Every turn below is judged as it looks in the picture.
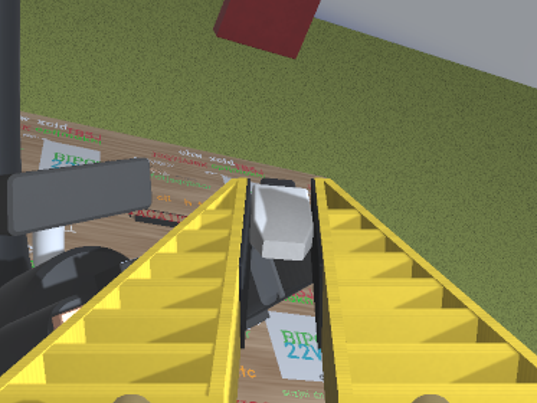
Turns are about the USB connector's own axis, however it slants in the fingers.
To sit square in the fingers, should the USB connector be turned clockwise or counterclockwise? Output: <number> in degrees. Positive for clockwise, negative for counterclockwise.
-6
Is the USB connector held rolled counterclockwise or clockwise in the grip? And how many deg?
clockwise, 6°
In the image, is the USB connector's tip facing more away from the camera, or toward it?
away
